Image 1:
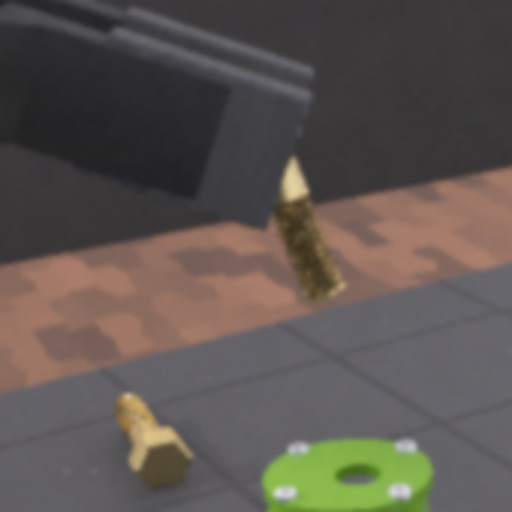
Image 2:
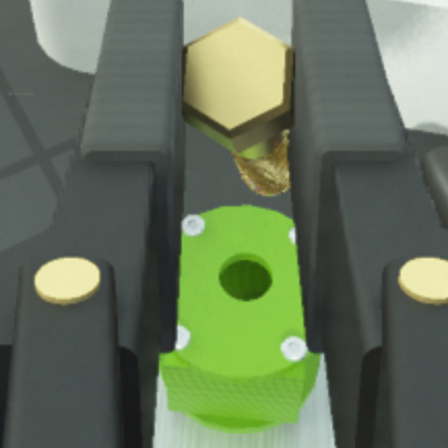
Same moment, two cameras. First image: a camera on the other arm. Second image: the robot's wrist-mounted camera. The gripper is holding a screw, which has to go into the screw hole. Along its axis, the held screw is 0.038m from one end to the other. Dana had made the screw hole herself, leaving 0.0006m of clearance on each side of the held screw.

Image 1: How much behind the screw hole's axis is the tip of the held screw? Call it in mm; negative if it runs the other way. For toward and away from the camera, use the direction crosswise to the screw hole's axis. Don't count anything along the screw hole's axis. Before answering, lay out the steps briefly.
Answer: Image 1: bottom at (325, 294), screw hole at (357, 474)
Image 2: bottom at (270, 169), screw hole at (245, 276)
Let g be the gap along the axis, d the offset away from image 1's camera, and s the offset to the right in image 1
s ≈ -3.3 mm
In image 1 it looks 32.4 mm out along the axis: 0.9 g + 0.44 d = 32.4
In image 2 it looks 2.8 mm across the axis (right is positive): -1.0 d - 0.08 s = 2.8
Solving: g = 37.2 mm, d = -2.5 mm
Answer: -2.5
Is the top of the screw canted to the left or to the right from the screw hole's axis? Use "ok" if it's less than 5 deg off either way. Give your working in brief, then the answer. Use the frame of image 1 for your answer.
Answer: Bottom at (325, 294)
20 mm back along its center line: (283, 191)
If it were straight, that would be at (316, 186)
The difference has a component of 33.2 px to the left
At about 5.69 px/mm, that's 33.2 / 5.69 = 5.8 mm
Its top leans asin(5.8 / 20) = 17° that way, so its bottom points to the right
Answer: left
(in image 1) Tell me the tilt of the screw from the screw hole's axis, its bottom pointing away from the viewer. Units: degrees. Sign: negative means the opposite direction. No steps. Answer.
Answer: -9
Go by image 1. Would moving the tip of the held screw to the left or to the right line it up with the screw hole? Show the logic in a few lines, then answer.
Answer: Bottom at (325, 294), screw hole at (357, 474)
Gap along the axis ≈ 37.3 mm
Pushed straight in, it lands at (341, 481)
Its miss has a component of 17.4 px to the left
Scale that way ≈ 5.33 px/mm
Offset = 17.4 / 5.33 = 3.3 mm
Answer: right
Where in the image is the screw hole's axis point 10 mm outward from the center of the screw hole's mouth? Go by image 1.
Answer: (354, 426)
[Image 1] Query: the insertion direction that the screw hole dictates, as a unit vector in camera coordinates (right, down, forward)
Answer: [0.08, 0.94, 0.34]
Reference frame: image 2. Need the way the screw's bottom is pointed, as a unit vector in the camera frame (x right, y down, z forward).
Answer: [0.15, 0.34, 0.93]
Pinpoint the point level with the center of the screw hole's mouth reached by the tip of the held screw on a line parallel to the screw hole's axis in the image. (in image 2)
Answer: (262, 293)
